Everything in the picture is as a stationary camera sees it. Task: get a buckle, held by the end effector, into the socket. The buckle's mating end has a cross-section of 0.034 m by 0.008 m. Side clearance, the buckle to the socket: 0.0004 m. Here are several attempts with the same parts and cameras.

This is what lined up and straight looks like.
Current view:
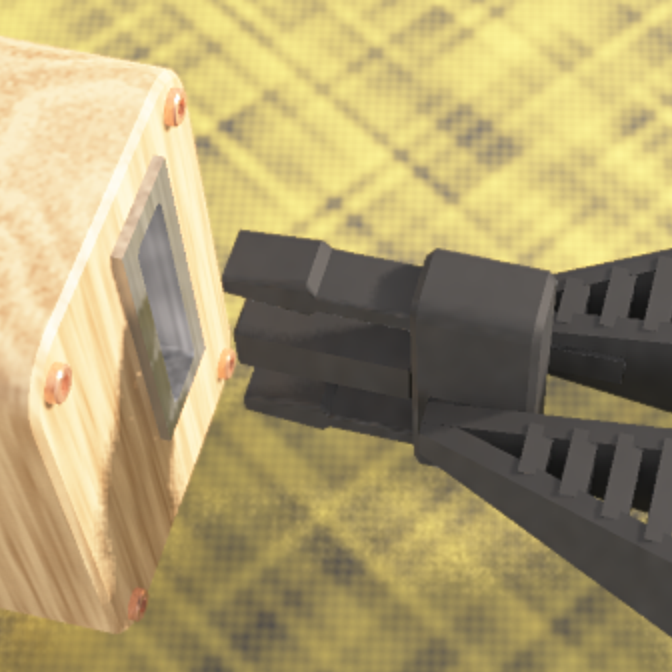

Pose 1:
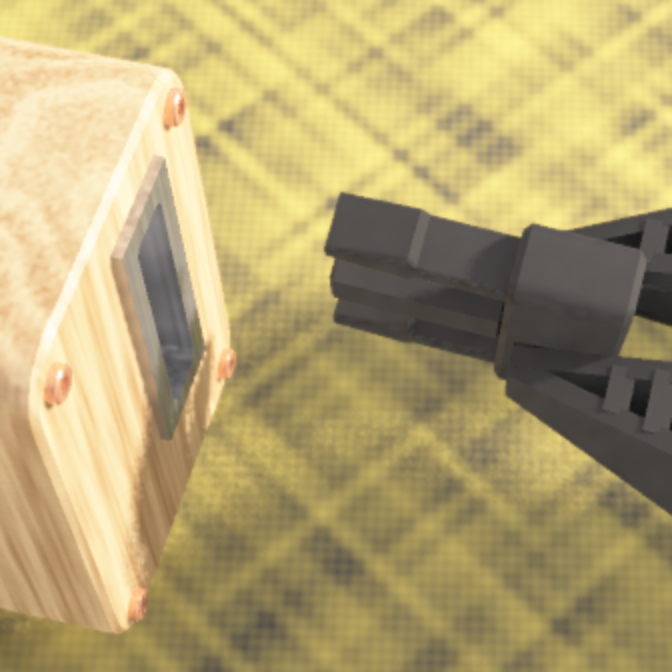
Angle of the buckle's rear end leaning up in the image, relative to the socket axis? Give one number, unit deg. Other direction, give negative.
-3
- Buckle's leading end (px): (336, 260)

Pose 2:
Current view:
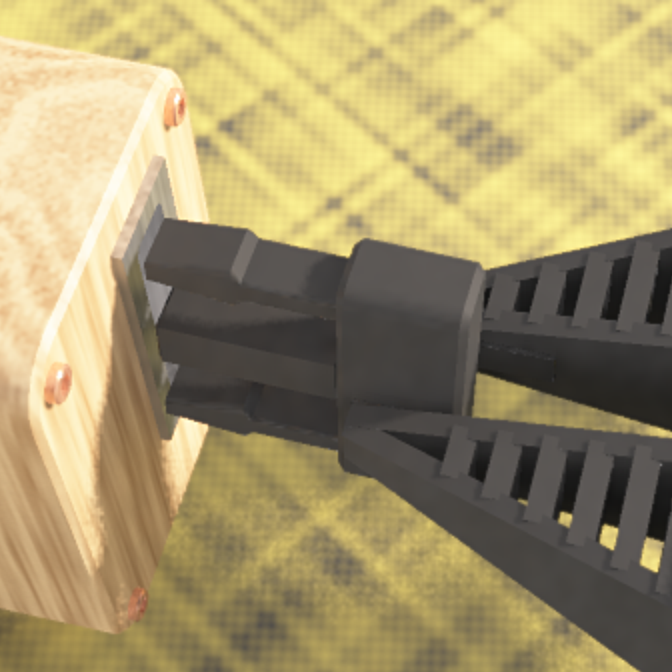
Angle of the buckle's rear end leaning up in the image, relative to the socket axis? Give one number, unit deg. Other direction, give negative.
-1
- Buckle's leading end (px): (166, 320)

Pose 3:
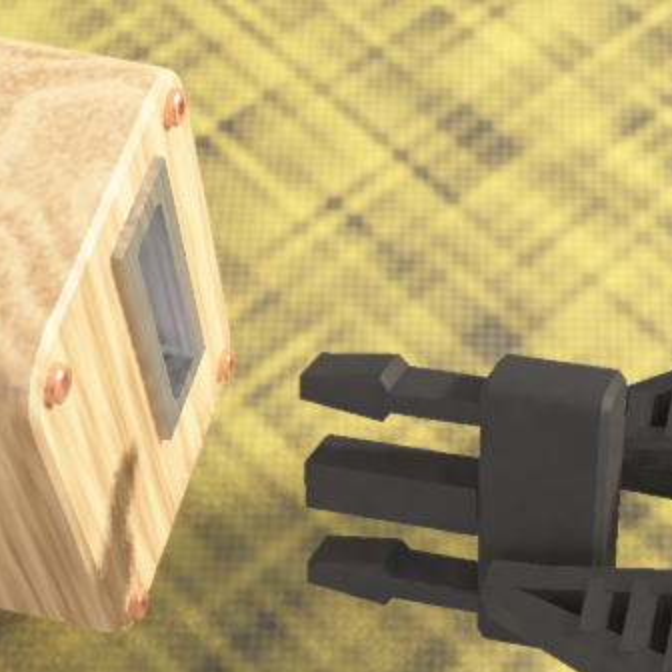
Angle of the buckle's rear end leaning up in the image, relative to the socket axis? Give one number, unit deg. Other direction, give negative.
3
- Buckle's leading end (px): (314, 469)

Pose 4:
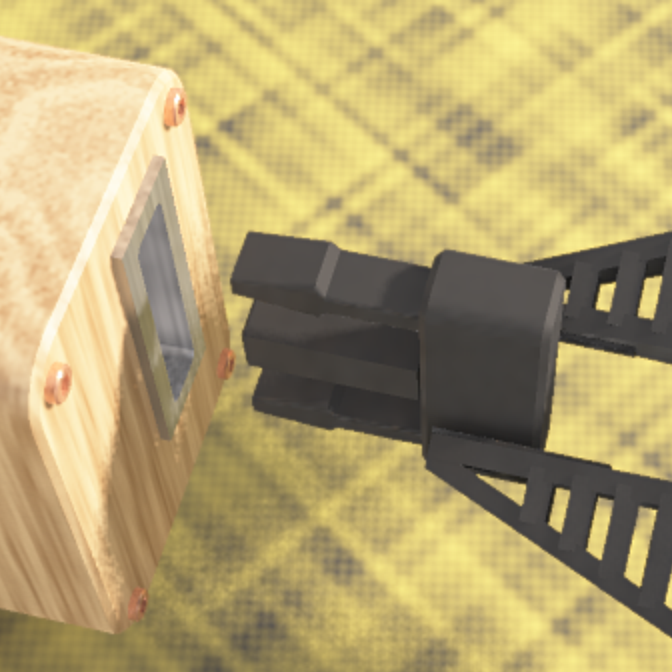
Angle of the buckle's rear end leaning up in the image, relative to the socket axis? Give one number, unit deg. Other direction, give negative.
0
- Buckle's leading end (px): (251, 325)

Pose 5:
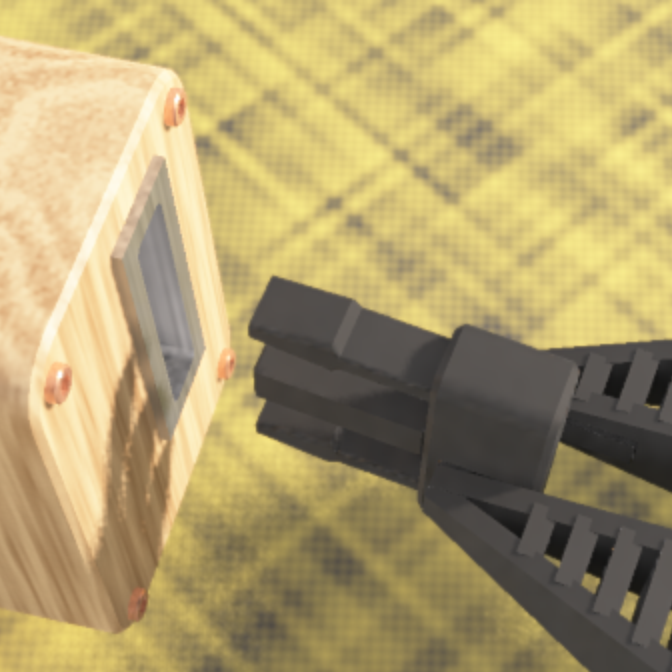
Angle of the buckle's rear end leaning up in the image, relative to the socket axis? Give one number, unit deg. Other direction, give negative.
-8
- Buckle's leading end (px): (264, 358)

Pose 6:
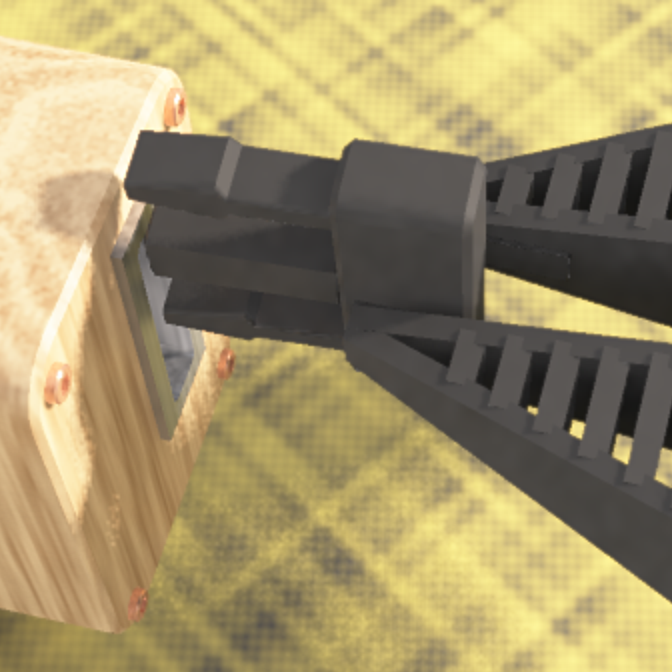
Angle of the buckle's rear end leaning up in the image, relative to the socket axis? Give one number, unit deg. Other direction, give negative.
3
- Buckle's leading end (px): (154, 232)

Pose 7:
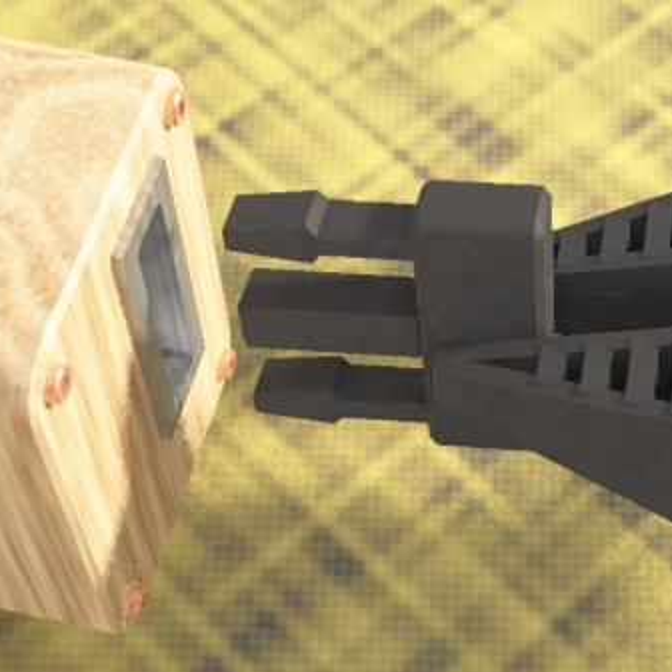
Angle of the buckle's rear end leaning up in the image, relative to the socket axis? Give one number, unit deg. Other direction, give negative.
8
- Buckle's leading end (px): (246, 307)
